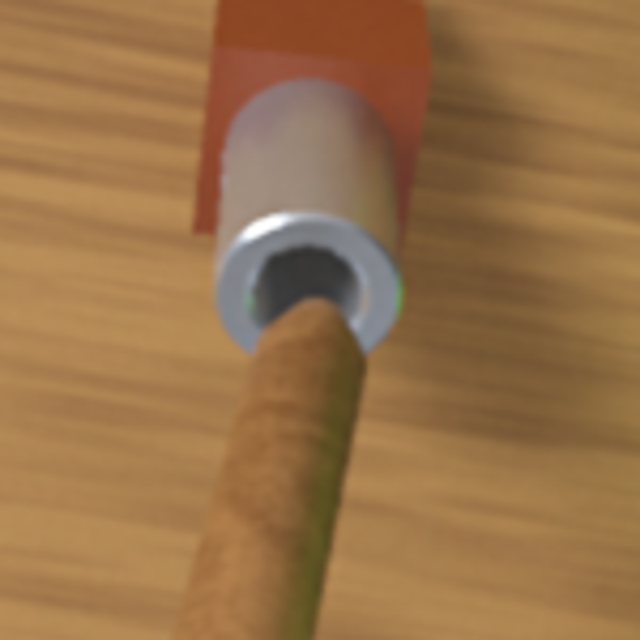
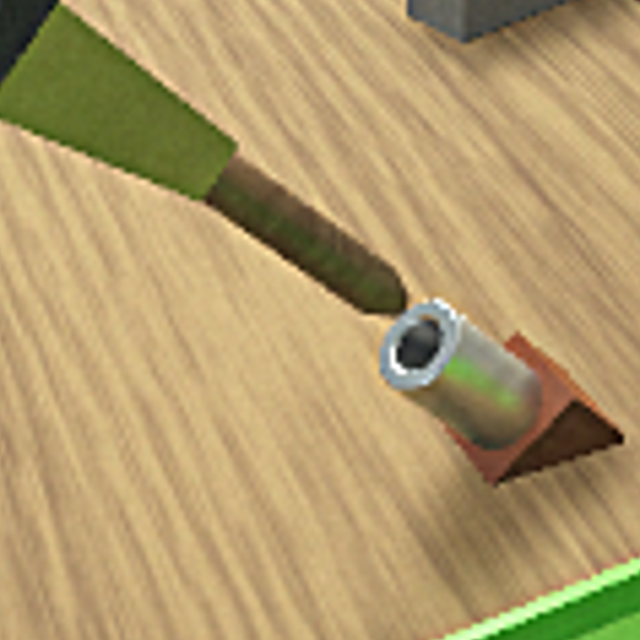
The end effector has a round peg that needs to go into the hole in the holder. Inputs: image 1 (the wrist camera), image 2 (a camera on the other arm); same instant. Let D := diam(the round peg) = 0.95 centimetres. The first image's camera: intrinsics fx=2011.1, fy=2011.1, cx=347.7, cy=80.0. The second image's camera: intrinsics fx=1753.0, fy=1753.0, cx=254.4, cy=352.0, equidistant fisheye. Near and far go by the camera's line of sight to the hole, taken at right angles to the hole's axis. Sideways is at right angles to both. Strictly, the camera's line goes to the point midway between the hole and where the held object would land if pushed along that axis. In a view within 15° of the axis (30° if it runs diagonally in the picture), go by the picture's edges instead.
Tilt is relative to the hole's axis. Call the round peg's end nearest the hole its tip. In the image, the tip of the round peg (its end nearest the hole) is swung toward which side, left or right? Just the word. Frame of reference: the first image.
right
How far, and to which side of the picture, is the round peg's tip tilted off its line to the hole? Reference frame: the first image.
8° to the right
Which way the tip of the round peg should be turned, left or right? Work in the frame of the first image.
It should be turned to the left.
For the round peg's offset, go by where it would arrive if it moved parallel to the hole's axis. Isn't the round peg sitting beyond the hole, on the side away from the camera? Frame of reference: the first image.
No
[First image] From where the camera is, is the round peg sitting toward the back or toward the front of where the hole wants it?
front
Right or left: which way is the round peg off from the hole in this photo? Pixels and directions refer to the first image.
It's off to the right.
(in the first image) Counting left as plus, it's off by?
-1 mm
